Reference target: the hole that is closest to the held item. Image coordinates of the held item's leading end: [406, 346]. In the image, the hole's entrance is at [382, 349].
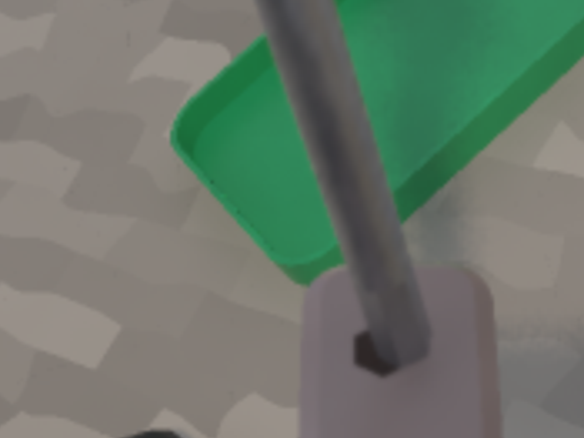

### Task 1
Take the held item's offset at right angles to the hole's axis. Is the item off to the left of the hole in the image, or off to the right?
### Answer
It's off to the right.
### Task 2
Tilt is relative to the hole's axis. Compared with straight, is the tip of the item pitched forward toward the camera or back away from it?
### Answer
The tip is pitched forward toward the camera.
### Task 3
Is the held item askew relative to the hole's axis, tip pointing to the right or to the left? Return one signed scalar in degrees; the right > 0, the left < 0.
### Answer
10
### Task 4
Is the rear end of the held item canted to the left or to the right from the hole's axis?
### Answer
Left
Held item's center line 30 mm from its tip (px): [318, 74]
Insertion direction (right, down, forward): [0.01, 0.63, 0.78]
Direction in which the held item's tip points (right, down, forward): [0.20, 0.66, 0.72]
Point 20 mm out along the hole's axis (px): [376, 192]
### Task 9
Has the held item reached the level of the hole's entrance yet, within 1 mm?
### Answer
Yes
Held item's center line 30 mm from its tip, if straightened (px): [401, 89]
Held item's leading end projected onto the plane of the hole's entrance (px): [406, 350]
